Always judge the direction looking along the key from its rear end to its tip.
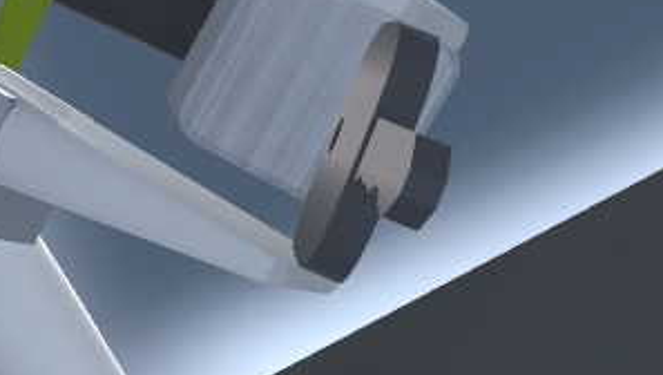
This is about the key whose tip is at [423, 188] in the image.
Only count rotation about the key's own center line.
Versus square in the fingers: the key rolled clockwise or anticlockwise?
Clockwise
